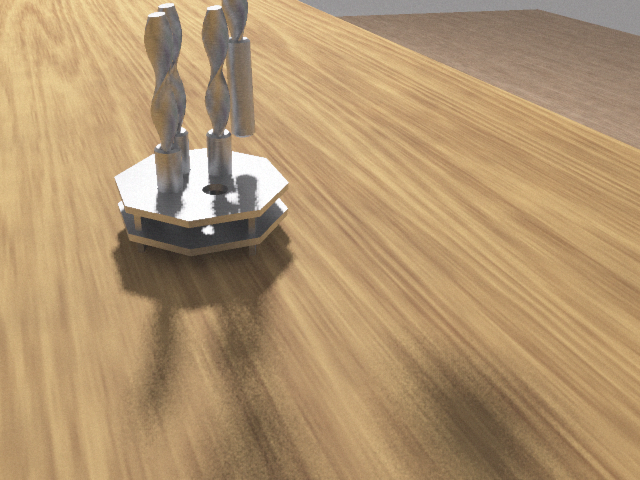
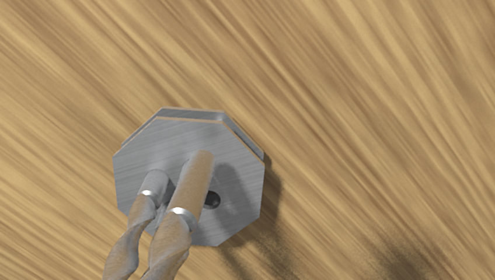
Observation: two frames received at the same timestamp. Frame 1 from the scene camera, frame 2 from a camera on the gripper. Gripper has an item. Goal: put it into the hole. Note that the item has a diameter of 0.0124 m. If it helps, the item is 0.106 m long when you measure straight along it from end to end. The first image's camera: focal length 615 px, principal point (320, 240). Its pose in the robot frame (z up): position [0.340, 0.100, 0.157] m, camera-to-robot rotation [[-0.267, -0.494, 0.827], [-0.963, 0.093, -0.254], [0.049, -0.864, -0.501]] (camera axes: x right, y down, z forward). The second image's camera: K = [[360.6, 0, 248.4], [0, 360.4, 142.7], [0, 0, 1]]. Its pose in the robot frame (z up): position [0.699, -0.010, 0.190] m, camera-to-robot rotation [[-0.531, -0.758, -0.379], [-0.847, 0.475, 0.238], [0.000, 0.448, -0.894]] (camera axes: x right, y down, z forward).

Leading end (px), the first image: (243, 134)
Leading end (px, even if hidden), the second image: (203, 160)
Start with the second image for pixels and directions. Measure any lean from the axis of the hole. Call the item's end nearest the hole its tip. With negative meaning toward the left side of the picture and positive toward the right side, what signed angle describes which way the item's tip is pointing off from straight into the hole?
+4°
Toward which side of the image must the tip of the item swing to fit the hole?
Left
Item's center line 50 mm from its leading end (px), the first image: (236, 33)
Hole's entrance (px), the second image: (209, 200)
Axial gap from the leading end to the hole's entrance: 16.3 mm
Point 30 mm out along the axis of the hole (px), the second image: (203, 237)
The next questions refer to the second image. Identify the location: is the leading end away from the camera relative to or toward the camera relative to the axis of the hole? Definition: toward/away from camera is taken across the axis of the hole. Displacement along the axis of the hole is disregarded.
Toward
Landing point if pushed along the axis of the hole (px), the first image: (243, 163)
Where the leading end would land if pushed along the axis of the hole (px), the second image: (207, 144)
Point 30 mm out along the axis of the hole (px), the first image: (212, 130)
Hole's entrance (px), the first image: (215, 189)
